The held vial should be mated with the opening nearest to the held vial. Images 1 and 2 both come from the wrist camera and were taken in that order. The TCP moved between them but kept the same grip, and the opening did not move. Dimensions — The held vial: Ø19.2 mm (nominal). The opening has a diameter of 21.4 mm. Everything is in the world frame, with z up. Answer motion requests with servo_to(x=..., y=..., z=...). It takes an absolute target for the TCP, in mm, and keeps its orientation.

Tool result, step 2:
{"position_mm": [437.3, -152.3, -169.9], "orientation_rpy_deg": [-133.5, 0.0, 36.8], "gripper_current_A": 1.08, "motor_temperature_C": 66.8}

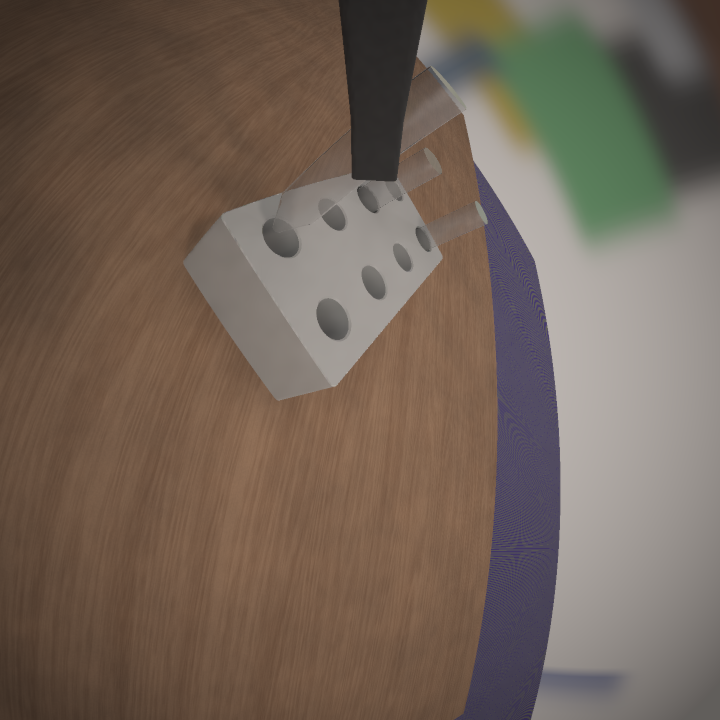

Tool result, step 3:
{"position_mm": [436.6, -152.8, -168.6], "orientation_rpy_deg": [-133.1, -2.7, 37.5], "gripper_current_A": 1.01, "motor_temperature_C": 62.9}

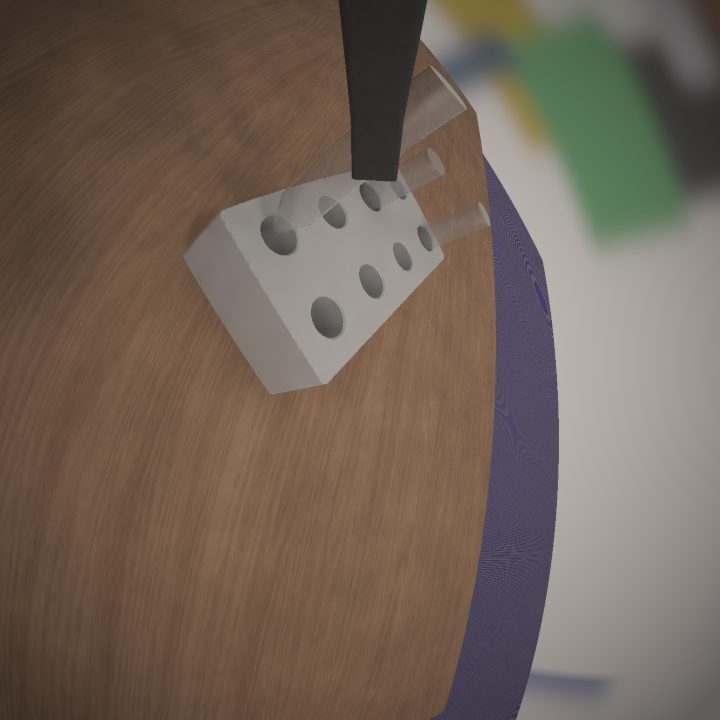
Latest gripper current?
1.01 A
